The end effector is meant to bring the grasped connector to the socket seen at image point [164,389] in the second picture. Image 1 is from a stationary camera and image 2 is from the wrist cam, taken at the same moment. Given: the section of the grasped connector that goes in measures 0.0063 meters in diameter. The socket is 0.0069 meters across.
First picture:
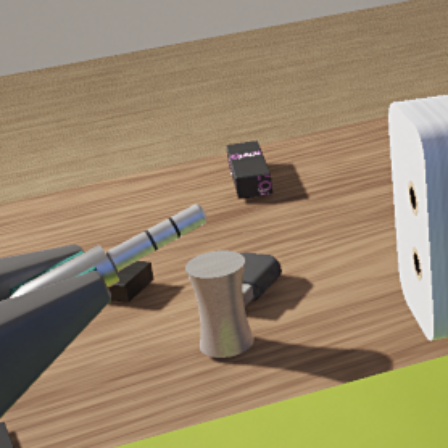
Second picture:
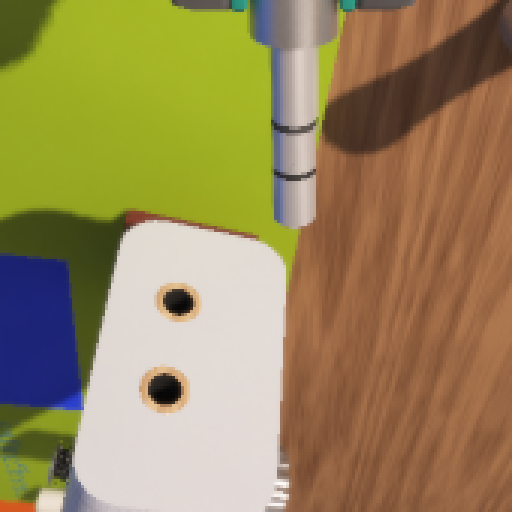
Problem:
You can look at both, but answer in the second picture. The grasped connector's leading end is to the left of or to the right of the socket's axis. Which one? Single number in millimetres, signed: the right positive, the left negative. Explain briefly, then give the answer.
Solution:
Leading end at (294, 219), socket at (164, 389)
Gap along the axis ≈ 59.4 mm
Pushed straight in, it lands at (211, 405)
Its miss has a component of 49.5 px to the right
Scale that way ≈ 5.02 px/mm
Offset = 49.5 / 5.02 = 9.9 mm
Final answer: 9.9
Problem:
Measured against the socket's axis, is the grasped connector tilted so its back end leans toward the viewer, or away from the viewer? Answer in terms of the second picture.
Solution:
away
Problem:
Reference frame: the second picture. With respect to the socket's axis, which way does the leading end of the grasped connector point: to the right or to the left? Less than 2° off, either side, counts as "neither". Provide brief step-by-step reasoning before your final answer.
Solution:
Leading end at (294, 219)
30 mm back along its center line: (293, 31)
If it were straight, that would be at (361, 69)
The difference has a component of 77.3 px to the left
At about 7.85 px/mm, that's 77.3 / 7.85 = 9.8 mm
Its back end leans asin(9.8 / 30) = 19° that way, so its leading end points to the right
Final answer: right
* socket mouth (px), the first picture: (413, 198)
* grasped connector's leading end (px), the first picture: (203, 212)
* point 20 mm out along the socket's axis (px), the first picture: (344, 208)
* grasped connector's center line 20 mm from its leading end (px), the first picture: (141, 245)
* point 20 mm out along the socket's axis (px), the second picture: (183, 336)
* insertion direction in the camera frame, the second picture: [-0.28, 0.66, 0.70]
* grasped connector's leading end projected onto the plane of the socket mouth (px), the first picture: (403, 180)
